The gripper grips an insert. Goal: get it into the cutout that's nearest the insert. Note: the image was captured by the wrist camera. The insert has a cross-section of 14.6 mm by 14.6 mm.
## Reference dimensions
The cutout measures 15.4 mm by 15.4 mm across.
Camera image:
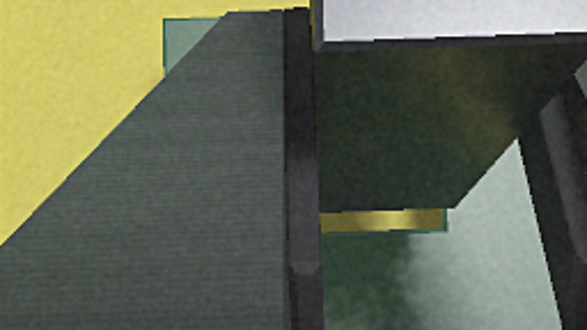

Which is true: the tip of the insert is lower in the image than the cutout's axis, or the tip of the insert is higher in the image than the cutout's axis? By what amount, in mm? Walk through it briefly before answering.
Bottom at x=381, y=143, cutout at x=374, y=165
Gap along the axis ≈ 17.3 mm
Pushed straight in, it lands at x=374, y=168
Its miss has a component of 2.9 px toward the bottom of the picture
Scale that way ≈ 8.28 px/mm
Offset = 2.9 / 8.28 = 0.4 mm
Answer: 0.4 mm lower
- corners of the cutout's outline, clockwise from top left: x=307, y=104, x=435, y=99, x=442, y=227, x=312, y=231
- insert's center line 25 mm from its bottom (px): x=396, y=93
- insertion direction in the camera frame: [0.01, 0.14, 0.99]
